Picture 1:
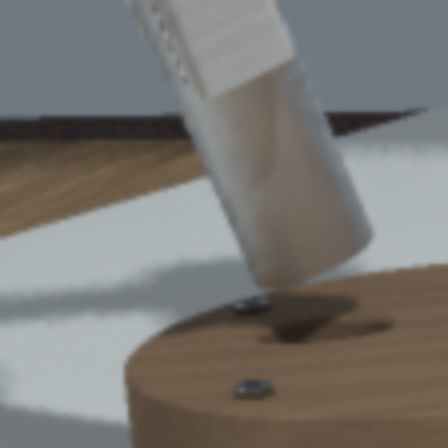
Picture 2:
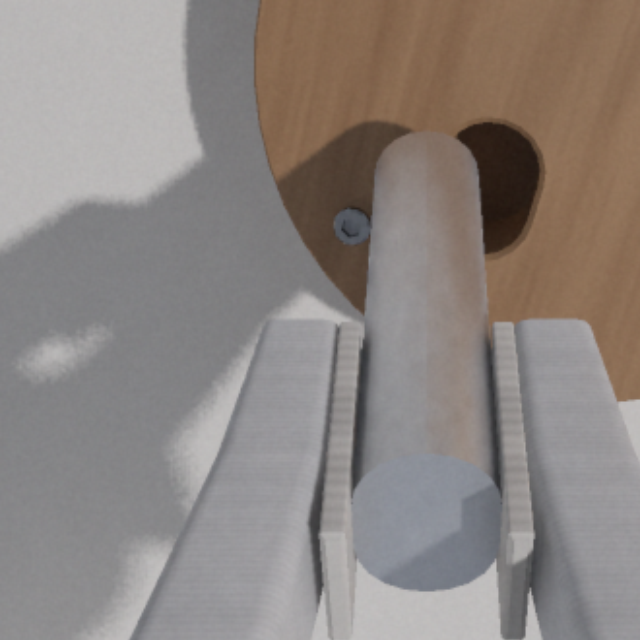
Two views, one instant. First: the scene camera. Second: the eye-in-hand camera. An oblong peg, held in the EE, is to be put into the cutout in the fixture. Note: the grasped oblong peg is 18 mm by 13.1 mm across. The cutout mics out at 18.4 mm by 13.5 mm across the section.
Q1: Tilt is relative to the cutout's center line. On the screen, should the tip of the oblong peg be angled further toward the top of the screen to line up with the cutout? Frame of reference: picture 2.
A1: No

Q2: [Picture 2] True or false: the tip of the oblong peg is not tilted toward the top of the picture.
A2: False

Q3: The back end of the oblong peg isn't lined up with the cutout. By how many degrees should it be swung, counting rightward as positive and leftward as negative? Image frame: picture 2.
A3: -8°

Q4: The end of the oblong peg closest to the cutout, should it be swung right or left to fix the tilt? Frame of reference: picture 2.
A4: It should be swung right.

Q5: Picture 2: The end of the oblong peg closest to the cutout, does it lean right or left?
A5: It leans left.

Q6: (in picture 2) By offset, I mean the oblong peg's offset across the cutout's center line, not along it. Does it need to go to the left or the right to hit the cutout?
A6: right

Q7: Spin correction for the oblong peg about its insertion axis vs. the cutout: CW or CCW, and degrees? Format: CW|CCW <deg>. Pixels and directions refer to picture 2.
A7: CW 14

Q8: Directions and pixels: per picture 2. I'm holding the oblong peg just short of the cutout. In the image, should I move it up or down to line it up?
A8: down

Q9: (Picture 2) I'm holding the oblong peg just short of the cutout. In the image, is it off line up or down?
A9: up

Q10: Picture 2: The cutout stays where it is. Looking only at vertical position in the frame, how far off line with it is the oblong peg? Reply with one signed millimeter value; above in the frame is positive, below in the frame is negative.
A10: +1.4 mm
